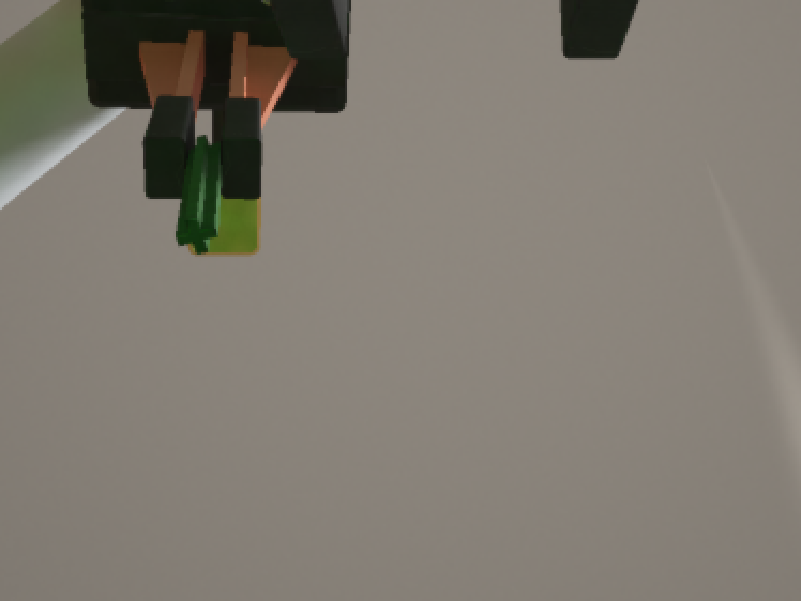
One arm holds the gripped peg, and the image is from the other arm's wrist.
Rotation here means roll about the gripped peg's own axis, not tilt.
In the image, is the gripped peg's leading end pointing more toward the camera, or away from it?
toward
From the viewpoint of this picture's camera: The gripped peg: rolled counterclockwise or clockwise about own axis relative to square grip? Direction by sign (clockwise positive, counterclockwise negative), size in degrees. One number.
-16
